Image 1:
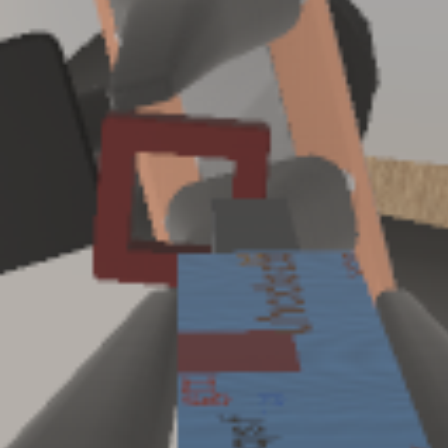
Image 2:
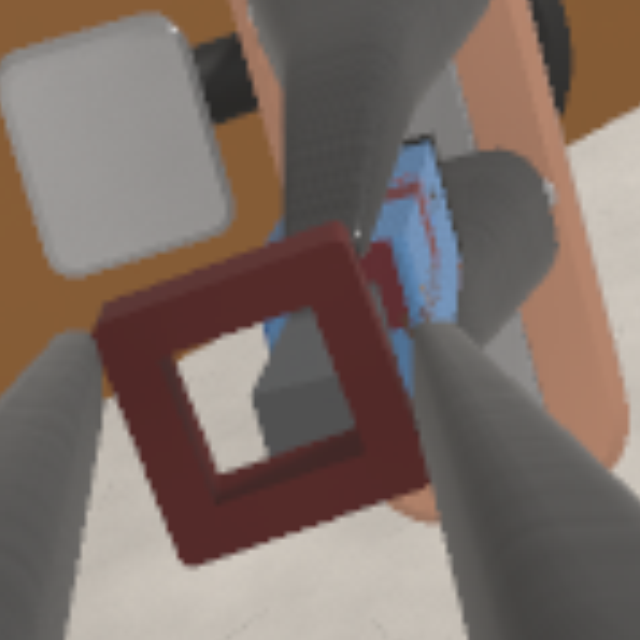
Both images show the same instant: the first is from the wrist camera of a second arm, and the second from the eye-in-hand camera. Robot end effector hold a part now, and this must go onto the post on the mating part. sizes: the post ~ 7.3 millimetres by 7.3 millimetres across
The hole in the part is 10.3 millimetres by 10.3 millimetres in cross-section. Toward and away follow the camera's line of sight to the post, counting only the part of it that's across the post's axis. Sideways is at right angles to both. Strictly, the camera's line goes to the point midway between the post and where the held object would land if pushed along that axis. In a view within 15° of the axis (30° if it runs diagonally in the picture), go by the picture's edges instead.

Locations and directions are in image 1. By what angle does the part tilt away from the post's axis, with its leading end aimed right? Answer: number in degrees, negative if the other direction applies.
-3
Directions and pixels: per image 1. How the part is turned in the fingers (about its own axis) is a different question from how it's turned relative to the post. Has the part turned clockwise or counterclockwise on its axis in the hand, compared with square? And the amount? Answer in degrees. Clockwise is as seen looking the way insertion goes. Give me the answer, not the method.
Counterclockwise, 19°
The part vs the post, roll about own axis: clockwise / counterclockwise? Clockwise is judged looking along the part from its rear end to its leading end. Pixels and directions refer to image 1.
Counterclockwise
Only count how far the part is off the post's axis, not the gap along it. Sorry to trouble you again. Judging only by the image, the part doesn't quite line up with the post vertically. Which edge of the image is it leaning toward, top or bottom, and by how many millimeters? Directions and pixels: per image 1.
Top, 0.7 mm
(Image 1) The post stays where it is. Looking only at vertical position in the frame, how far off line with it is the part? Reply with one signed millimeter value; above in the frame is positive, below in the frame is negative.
+0.7 mm
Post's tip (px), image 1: (248, 234)
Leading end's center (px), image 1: (180, 205)
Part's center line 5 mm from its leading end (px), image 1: (182, 197)
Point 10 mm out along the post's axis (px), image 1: (244, 209)
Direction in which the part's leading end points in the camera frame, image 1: [0.01, 0.16, -0.99]
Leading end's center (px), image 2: (265, 379)
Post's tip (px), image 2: (313, 432)
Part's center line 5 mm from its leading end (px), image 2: (263, 400)
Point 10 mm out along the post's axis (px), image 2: (299, 472)
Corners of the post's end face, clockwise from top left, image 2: (250, 395), (349, 372), (375, 469), (277, 491)
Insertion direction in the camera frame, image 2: [0.11, -0.17, 0.98]
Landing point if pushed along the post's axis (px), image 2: (279, 346)
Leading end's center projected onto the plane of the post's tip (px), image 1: (181, 228)
